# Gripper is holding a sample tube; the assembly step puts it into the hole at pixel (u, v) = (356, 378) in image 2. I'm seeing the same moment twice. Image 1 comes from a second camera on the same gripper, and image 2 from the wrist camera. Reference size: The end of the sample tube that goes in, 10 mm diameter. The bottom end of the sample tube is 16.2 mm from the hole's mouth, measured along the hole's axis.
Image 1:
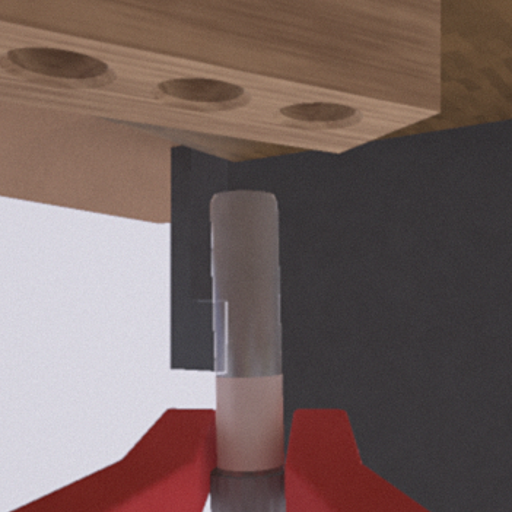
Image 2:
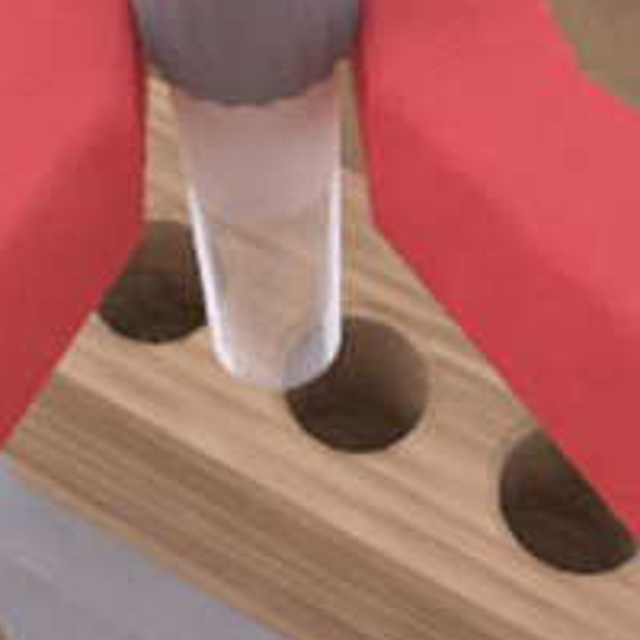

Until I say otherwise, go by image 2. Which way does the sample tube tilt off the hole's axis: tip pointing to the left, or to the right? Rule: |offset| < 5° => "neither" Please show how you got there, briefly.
Tip at [276, 335]
30 mm back along its center line: [257, 126]
If it were straight, that would be at [271, 128]
The difference has a component of 14.1 px to the left
At about 16.07 px/mm, that's 14.1 / 16.07 = 0.9 mm
Its rear end leans asin(0.9 / 30) = 2° that way, so its tip points to the right
Answer: neither
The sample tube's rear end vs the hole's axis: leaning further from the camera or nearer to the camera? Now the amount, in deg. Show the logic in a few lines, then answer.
If it were straight, the sample tube would be seen about 25° from end-on
It's seen about 25° from end-on
Its rear end leans 25 - 25 = 0°
Answer: 0°
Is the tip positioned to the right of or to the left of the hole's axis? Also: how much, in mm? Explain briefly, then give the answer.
Tip at [276, 335], hole at [356, 378]
Gap along the axis ≈ 16.2 mm
Pushed straight in, it lands at [278, 414]
Its miss has a component of 76.7 px to the left
Scale that way ≈ 11.34 px/mm
Offset = 76.7 / 11.34 = 6.8 mm
Answer: 6.8 mm left
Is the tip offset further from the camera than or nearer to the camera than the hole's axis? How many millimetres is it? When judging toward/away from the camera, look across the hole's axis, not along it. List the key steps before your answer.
Image 2: tip at [276, 335], hole at [356, 378]
Image 1: tip at [243, 196], hole at [201, 95]
Let g be the gap along the axis, d the offset away from image 2's camera, and s the offset to the right in image 2
s ≈ -6.8 mm
In image 2 it looks 2.7 mm out along the axis: 0.4 g + 0.91 d + 0.06 s = 2.7
In image 1 it looks 14.0 mm out along the axis: 0.95 g + 0.31 d + 0.03 s = 14.0
Solving: g = 16.2 mm, d = -3.7 mm
Answer: 3.7 mm nearer
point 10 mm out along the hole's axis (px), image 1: [201, 160]
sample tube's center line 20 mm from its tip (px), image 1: [247, 328]
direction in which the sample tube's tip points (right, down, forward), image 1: [-0.03, -1.00, -0.01]
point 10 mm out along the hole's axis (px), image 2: [360, 329]
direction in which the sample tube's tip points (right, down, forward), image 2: [0.08, 0.57, 0.82]
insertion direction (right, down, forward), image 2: [0.05, 0.56, 0.83]
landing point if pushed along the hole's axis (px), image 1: [244, 88]
